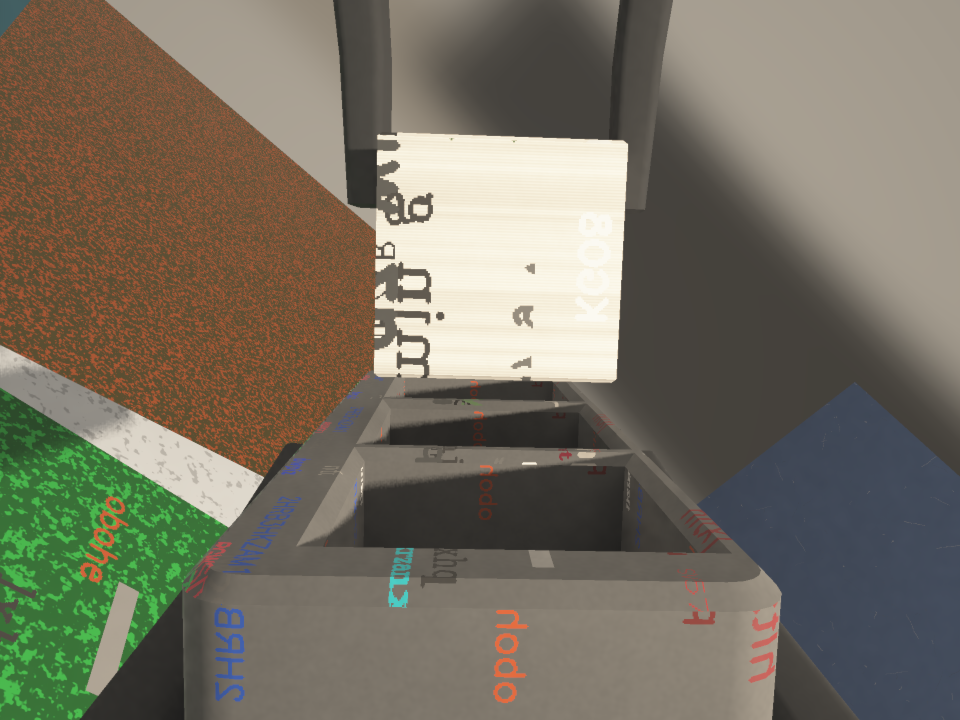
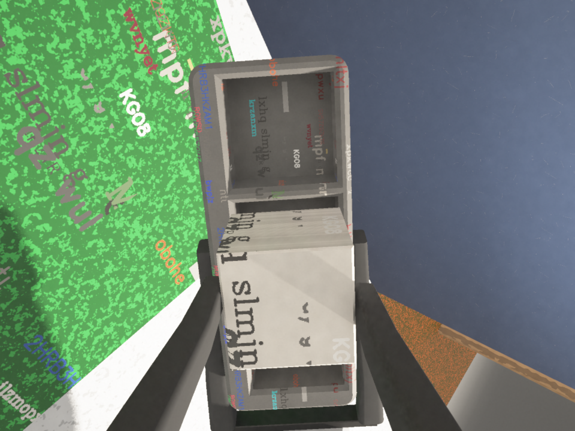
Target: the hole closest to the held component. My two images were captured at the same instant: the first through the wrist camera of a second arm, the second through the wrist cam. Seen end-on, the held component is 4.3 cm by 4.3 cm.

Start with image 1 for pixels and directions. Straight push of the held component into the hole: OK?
Yes. It's lined up and straight, so slide it straight in.
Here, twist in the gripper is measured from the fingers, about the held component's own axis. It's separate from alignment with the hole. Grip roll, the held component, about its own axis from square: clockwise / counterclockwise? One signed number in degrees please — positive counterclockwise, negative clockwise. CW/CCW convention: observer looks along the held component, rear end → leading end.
7
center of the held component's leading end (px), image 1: [490, 365]
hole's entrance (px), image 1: [489, 420]
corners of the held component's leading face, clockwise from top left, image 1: [396, 352], [576, 356], [611, 382], [378, 376]
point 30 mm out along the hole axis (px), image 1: [493, 274]
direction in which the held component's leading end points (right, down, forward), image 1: [-0.03, 0.99, 0.11]
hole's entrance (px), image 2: [289, 249]
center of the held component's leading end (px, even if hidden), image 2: [288, 260]
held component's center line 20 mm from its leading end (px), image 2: [289, 281]
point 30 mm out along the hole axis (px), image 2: [289, 280]
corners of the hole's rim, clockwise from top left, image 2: [233, 204], [338, 197], [341, 292], [243, 298]
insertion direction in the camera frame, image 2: [0.00, -0.31, 0.95]
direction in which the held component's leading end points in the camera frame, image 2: [0.00, -0.31, 0.95]
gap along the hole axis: 11.4 mm
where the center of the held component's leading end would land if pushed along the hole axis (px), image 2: [288, 249]
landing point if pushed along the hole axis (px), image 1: [488, 420]
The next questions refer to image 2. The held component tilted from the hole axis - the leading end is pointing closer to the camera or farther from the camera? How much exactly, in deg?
0°
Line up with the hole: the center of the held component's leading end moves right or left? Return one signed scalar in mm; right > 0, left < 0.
0.0
